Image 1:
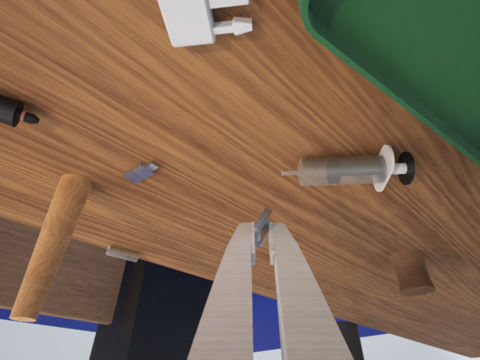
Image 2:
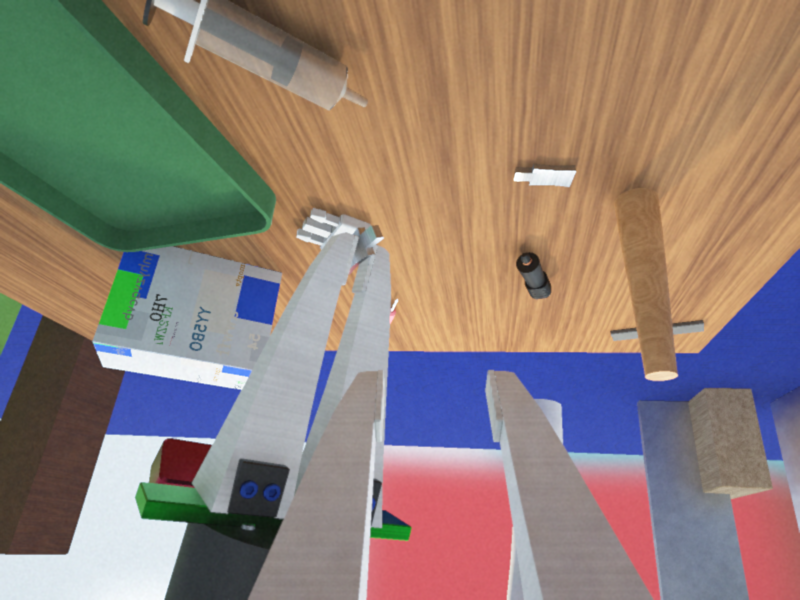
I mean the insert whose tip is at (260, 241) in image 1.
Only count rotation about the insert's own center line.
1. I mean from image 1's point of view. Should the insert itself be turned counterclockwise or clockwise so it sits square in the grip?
Counterclockwise
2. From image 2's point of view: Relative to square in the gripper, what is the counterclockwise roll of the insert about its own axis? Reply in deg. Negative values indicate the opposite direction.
30
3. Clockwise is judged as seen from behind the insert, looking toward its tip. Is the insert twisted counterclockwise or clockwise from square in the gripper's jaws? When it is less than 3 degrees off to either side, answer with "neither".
Clockwise
